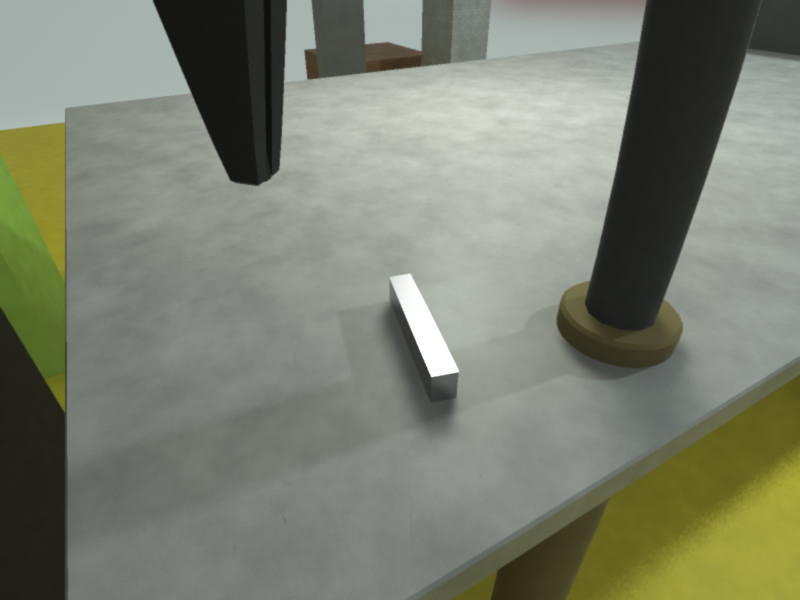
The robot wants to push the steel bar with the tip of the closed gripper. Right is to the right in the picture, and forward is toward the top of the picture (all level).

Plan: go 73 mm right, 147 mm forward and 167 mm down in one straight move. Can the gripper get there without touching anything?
No.
